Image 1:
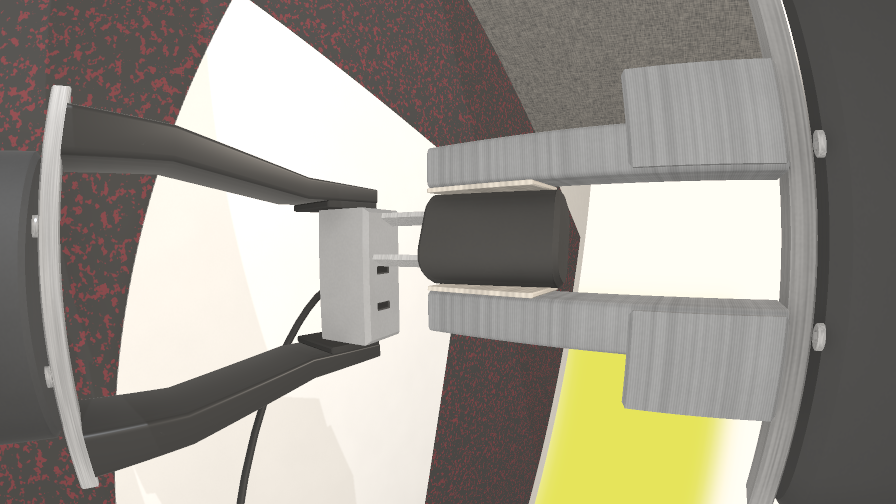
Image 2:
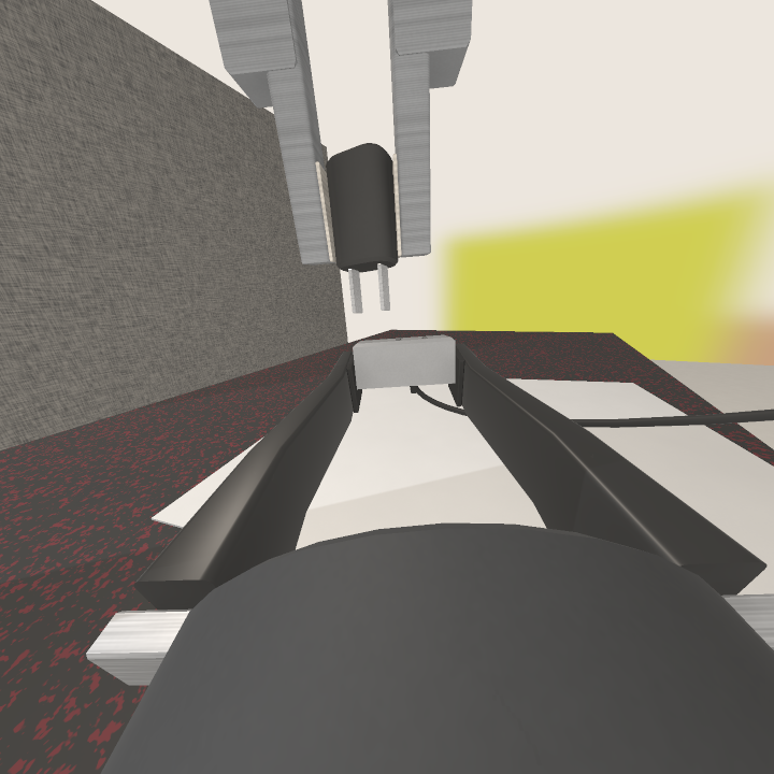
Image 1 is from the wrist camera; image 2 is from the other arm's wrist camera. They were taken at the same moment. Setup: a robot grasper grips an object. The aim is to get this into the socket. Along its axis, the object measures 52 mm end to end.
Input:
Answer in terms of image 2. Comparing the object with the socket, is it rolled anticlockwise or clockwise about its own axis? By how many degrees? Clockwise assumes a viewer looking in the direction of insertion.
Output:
21° clockwise
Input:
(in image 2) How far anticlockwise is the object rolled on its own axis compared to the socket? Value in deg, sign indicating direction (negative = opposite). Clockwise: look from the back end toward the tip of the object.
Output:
-21
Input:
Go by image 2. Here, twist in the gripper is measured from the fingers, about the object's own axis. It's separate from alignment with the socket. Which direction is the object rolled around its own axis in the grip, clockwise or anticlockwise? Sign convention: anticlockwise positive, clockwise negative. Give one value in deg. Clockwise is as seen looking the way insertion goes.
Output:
-21
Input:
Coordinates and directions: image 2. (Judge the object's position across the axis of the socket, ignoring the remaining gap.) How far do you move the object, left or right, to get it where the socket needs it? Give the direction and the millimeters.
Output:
17.0 mm right
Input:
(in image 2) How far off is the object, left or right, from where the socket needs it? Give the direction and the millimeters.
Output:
17.0 mm left
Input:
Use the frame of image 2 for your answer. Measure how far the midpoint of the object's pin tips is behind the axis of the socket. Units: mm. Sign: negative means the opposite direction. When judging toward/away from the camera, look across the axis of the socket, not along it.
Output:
-19.6
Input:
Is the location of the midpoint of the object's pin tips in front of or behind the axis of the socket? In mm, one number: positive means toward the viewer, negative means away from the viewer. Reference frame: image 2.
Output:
19.6
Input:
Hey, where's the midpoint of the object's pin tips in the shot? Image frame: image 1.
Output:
(382, 239)
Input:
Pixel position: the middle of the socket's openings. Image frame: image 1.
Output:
(383, 287)
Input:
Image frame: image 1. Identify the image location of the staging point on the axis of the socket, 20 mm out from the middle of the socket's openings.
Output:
(433, 290)
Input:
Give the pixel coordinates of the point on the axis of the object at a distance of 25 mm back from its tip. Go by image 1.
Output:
(460, 239)
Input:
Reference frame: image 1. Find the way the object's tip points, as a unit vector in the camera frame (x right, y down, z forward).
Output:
[-0.91, -0.01, 0.42]
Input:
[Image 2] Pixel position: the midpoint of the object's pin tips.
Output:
(371, 311)
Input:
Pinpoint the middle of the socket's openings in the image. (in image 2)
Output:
(411, 338)
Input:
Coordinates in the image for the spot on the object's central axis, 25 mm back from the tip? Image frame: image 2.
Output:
(365, 244)
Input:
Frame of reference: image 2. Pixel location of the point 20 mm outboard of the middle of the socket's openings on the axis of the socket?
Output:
(409, 295)
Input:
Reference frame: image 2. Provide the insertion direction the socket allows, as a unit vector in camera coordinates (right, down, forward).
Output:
[0.07, 0.97, 0.24]
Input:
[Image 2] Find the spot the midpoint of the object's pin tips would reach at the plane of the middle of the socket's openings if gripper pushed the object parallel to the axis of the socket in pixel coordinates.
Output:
(374, 344)
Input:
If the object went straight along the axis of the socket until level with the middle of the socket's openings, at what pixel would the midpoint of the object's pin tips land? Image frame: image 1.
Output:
(347, 240)
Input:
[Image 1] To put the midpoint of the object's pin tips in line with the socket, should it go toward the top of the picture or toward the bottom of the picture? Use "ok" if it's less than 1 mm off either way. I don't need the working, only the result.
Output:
Down
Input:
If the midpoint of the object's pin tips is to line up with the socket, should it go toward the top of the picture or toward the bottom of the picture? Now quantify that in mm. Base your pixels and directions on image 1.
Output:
15.3 mm down
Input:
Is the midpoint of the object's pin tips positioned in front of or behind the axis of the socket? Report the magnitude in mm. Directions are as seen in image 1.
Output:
21.0 mm in front
